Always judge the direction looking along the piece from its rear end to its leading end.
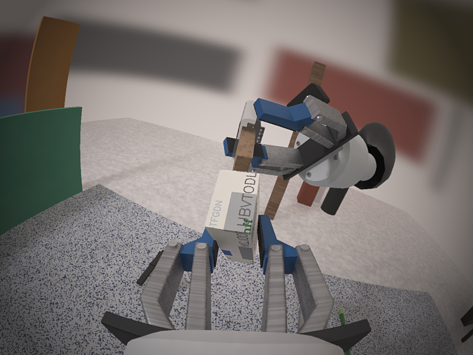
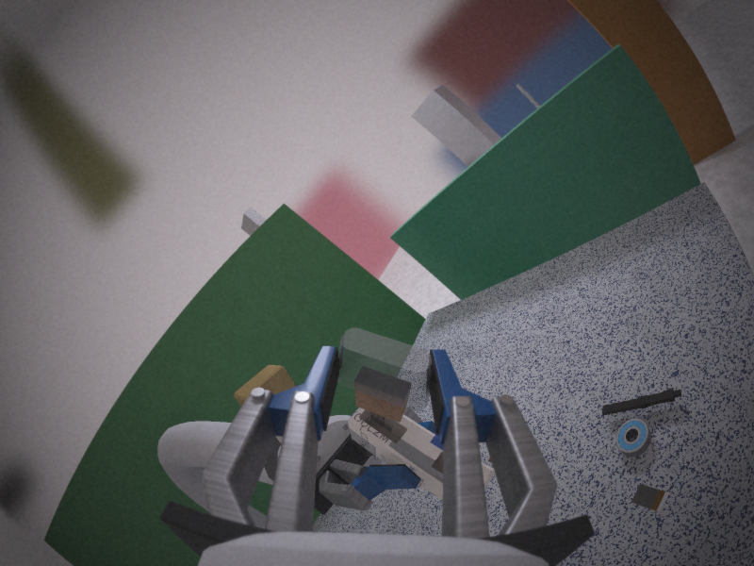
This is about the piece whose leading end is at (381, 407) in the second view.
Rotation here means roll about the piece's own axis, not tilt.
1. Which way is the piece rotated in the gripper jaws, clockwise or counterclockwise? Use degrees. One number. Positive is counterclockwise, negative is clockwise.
-20.2
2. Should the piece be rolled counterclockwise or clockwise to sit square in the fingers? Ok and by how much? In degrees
20.2 degrees counterclockwise
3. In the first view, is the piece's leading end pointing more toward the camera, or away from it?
toward
